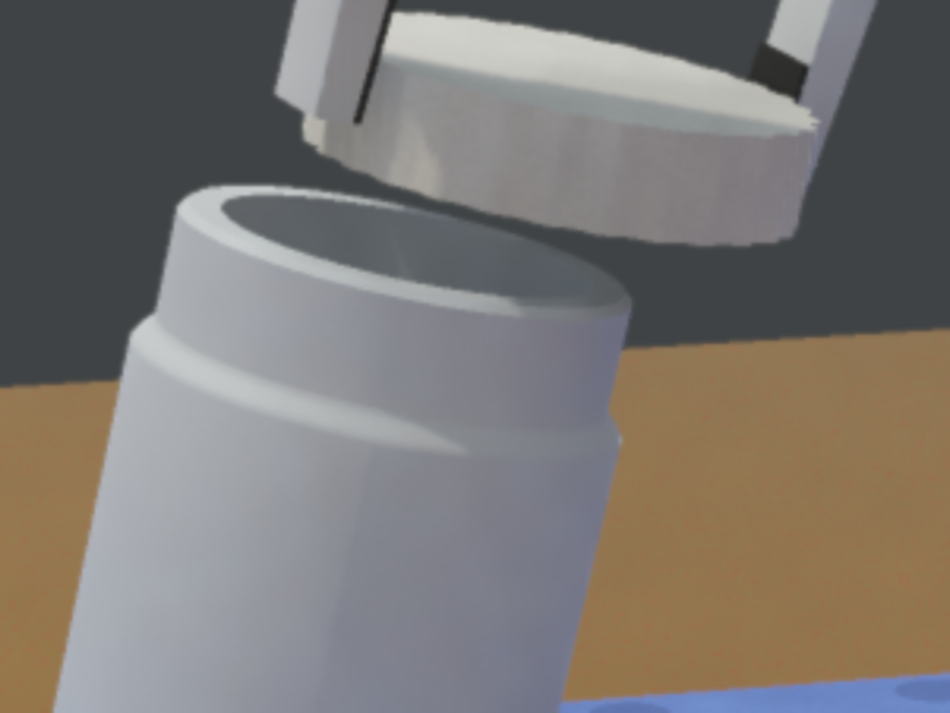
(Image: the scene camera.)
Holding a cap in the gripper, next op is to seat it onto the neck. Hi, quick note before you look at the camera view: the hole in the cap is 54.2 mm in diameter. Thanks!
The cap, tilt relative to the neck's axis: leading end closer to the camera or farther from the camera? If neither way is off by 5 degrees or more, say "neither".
neither
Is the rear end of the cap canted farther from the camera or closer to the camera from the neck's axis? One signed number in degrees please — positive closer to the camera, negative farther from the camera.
1
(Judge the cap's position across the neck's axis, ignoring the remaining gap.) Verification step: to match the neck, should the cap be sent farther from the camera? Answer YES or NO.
NO
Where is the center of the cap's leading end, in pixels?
(549, 178)
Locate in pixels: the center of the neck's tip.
(407, 245)
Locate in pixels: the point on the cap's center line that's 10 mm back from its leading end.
(566, 94)
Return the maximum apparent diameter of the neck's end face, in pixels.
444 px
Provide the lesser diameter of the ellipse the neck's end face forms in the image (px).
79 px
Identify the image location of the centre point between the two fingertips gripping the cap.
(547, 146)
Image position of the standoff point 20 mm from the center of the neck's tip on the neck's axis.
(444, 76)
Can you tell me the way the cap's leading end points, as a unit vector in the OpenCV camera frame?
[-0.19, 0.96, 0.23]
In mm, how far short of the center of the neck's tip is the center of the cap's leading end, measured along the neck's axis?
10.1 mm
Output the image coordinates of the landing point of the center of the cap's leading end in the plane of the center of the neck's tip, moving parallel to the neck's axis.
(530, 261)
